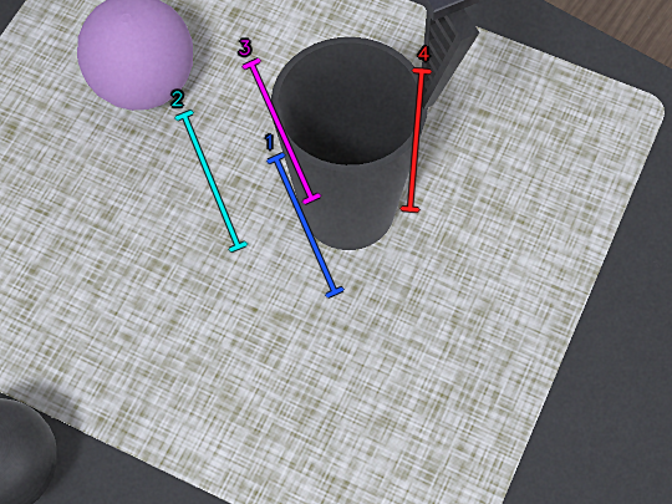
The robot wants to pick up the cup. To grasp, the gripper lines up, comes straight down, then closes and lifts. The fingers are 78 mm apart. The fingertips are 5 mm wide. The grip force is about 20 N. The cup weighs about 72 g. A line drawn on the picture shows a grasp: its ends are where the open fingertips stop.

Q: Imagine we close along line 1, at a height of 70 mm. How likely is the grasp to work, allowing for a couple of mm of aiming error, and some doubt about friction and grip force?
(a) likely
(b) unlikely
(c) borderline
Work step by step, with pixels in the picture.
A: Open fingertips: [275, 158] and [334, 292]
Way in: a finger hits the cup at [272, 107].
Answer: b
